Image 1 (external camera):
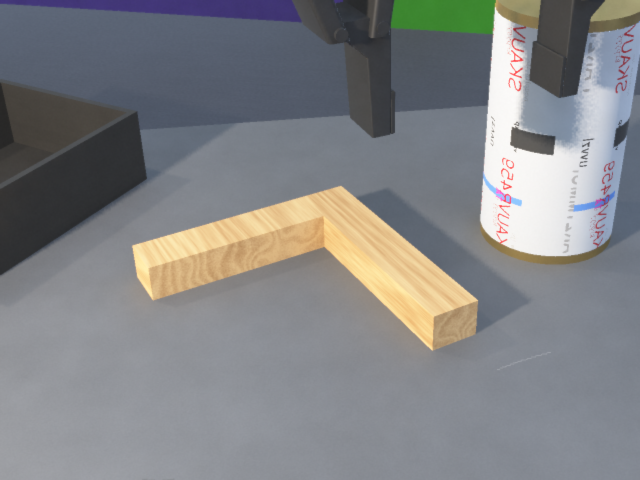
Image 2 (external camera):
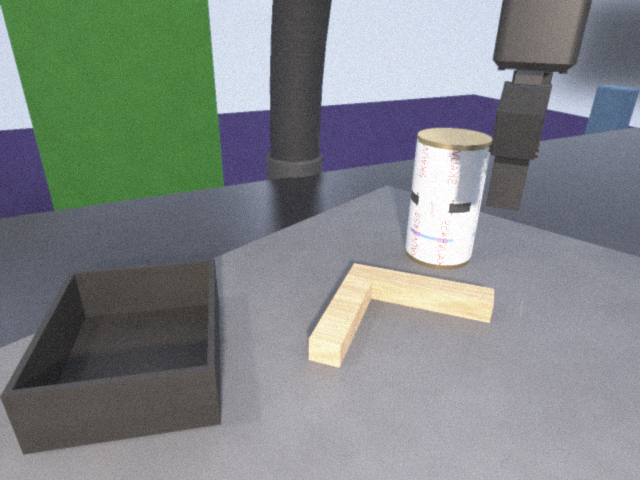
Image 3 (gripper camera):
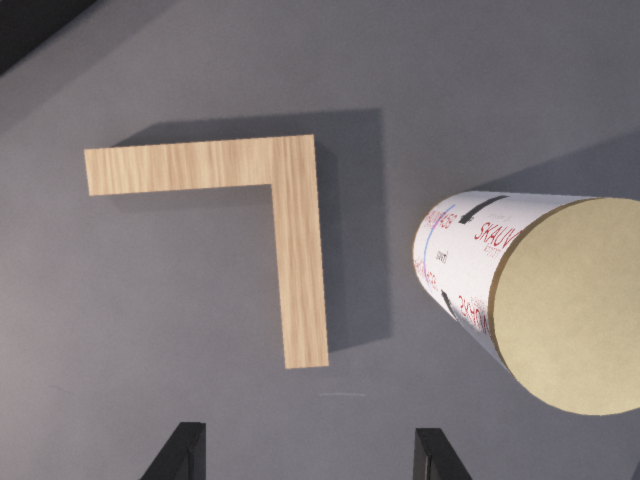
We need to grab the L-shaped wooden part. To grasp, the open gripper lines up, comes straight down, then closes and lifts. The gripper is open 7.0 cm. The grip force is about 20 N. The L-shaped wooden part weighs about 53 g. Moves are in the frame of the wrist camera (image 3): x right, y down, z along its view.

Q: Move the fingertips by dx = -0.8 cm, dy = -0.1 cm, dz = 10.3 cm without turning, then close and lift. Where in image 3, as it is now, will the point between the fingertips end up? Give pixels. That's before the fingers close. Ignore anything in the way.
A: [300, 366]

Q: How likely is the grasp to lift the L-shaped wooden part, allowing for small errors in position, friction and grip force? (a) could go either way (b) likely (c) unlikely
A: b

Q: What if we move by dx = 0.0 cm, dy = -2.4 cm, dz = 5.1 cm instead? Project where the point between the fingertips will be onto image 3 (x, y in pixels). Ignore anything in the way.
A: [312, 346]

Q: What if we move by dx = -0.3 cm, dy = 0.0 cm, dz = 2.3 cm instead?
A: [303, 426]

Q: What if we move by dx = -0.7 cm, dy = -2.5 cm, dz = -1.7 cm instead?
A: [285, 396]

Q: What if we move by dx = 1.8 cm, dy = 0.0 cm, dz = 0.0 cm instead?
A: [362, 453]

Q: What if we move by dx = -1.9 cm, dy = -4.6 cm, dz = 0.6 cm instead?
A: [256, 315]

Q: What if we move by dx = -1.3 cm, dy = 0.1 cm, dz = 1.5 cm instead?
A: [274, 438]
